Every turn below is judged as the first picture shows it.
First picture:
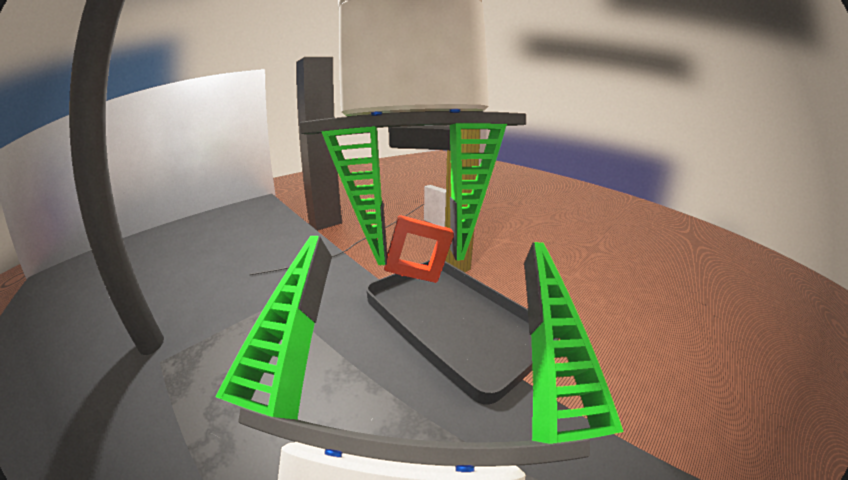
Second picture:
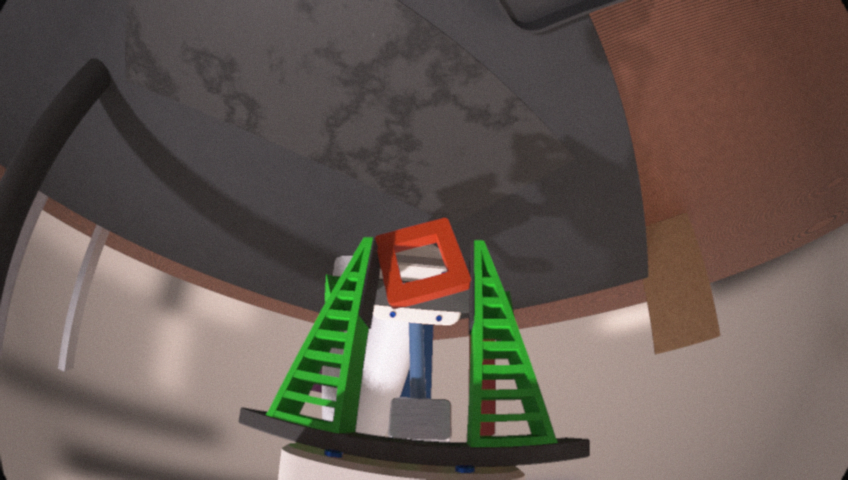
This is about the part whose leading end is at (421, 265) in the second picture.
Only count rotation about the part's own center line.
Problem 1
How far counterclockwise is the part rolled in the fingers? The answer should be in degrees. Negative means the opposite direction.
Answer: -19
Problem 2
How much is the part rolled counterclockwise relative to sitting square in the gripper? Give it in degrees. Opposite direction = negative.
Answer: -19
